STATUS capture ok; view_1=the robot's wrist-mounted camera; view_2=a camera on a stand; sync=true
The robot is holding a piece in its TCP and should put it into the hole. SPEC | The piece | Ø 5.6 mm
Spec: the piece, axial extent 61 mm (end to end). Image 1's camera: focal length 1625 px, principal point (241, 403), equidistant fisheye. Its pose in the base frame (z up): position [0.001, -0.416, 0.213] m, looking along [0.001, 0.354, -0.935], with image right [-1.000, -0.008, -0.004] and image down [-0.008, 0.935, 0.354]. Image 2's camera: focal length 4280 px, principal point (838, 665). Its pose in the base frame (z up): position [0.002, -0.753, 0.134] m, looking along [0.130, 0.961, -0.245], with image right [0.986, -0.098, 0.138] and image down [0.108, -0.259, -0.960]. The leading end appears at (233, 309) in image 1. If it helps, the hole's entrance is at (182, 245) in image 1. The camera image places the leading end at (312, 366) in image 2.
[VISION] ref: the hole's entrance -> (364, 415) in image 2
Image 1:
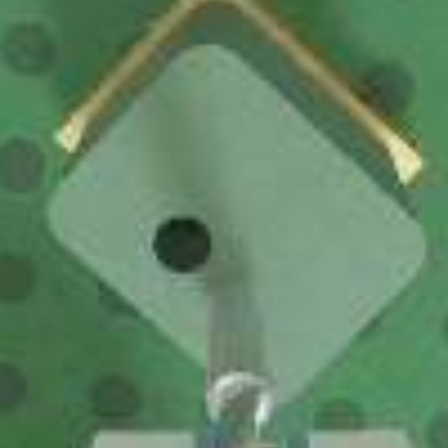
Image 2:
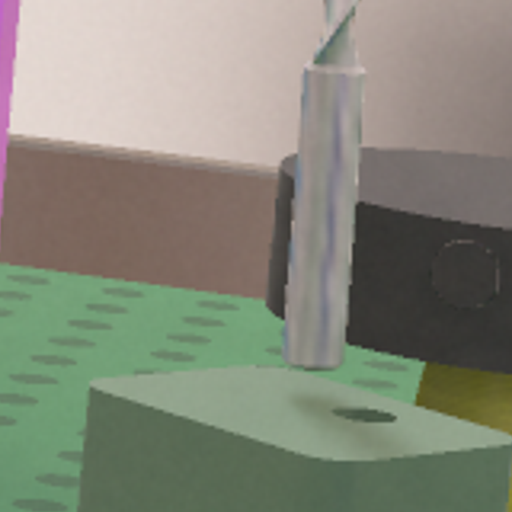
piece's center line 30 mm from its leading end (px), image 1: (241, 416)
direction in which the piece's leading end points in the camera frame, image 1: [-0.03, -0.35, 0.94]
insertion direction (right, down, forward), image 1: [0.00, -0.35, 0.94]
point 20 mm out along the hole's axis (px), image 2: (389, 195)
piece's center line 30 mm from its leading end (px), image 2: (337, 36)
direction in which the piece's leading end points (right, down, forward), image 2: [-0.11, 0.96, 0.25]
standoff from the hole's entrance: 2.7 mm
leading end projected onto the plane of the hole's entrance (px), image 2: (308, 395)
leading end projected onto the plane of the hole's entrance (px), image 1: (233, 301)
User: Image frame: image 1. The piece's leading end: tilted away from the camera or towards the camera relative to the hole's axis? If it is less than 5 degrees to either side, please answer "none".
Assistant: none
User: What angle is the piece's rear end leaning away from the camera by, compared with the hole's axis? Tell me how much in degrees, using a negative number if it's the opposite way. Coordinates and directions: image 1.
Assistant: -0.4
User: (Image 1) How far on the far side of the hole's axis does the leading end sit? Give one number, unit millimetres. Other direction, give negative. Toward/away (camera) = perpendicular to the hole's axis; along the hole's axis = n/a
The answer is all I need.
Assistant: 5.4
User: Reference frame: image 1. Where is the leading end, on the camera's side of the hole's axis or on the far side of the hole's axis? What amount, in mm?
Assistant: far side, 5.4 mm
